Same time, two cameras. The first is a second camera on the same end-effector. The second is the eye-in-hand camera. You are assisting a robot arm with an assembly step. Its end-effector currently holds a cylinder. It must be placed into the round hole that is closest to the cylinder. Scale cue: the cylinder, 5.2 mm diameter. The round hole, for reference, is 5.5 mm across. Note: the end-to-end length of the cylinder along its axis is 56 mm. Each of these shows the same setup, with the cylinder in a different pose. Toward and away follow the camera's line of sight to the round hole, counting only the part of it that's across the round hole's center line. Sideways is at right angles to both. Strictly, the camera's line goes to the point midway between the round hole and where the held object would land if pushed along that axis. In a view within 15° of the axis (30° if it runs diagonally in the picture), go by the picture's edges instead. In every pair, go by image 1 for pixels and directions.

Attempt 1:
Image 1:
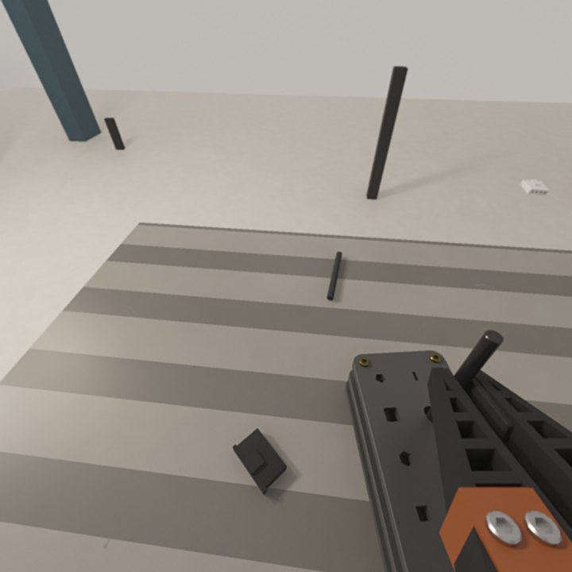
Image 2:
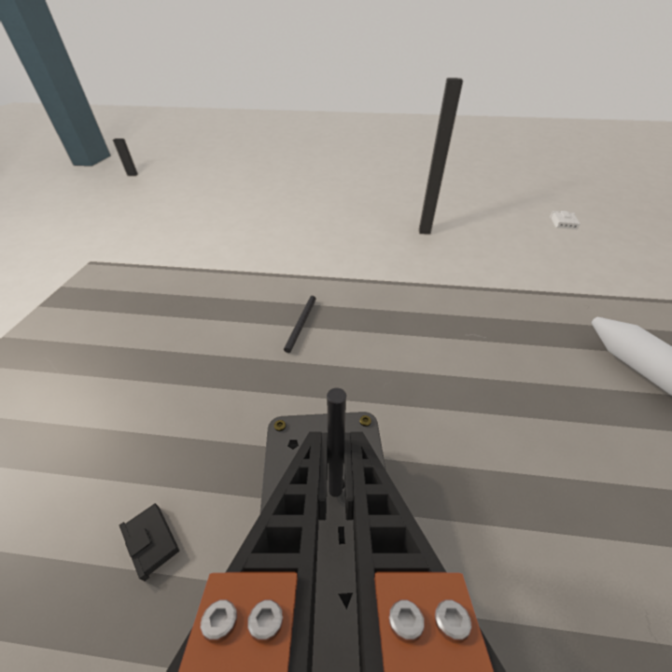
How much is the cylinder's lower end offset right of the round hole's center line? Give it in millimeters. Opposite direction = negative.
2.0
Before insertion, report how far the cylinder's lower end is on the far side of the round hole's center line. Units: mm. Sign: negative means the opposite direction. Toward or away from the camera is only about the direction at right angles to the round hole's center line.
-2.9
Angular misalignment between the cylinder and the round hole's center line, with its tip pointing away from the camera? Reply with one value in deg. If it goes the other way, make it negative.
-1.9
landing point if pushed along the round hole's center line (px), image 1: (430, 419)
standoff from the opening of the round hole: 2.5 mm

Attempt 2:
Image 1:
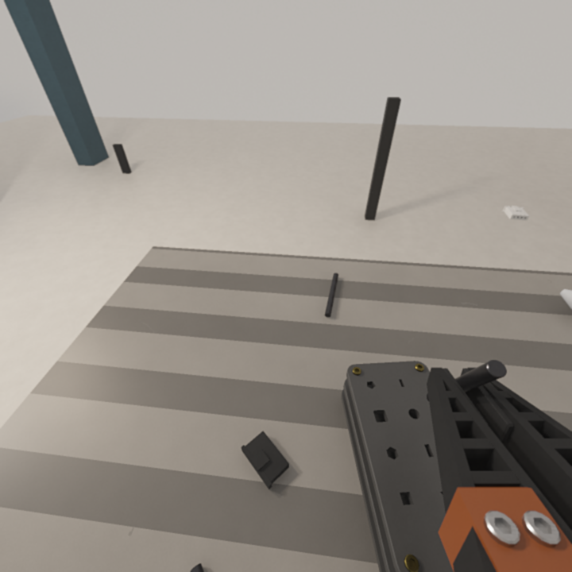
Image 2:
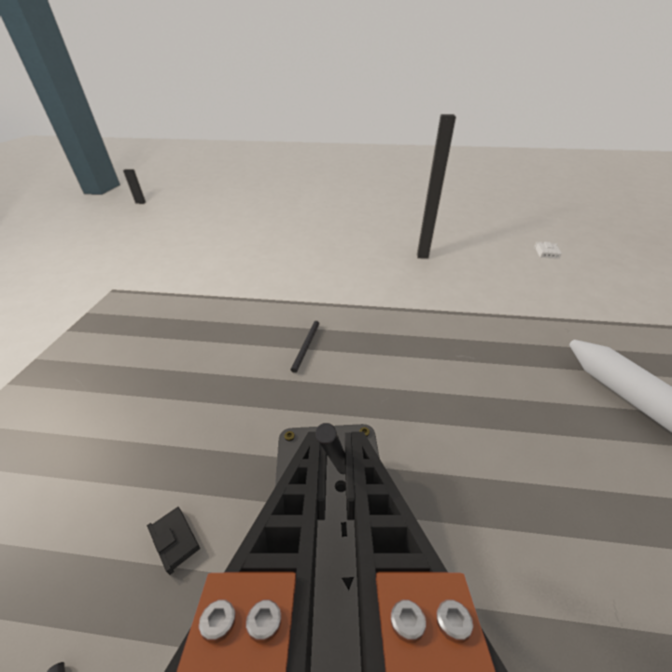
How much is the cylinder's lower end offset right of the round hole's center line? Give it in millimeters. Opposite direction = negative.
2.9
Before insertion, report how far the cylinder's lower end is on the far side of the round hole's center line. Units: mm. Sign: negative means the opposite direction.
-1.9
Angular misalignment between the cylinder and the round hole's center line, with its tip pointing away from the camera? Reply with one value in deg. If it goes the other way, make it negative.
18.5
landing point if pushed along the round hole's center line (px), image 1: (417, 420)
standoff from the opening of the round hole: 22.5 mm
